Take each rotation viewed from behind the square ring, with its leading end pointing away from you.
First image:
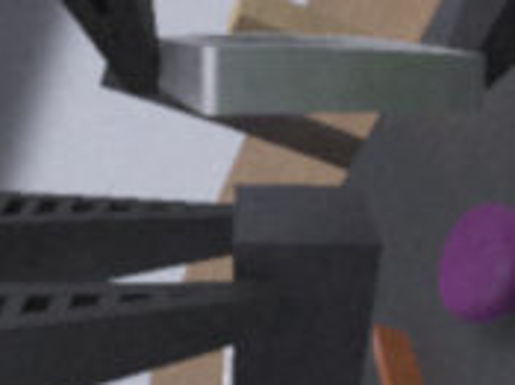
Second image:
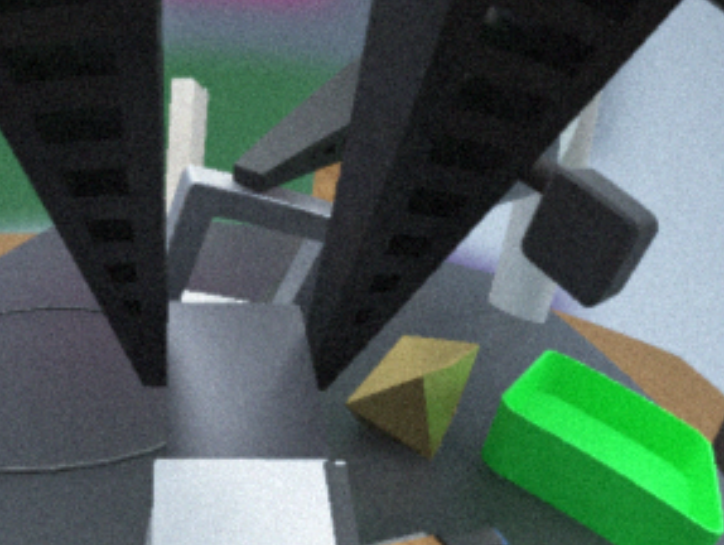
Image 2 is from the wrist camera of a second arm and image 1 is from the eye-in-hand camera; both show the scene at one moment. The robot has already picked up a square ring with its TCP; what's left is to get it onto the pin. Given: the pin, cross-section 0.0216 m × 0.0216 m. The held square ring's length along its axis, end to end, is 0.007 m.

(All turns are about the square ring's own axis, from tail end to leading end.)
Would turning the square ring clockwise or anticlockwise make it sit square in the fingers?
clockwise

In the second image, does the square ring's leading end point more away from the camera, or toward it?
toward
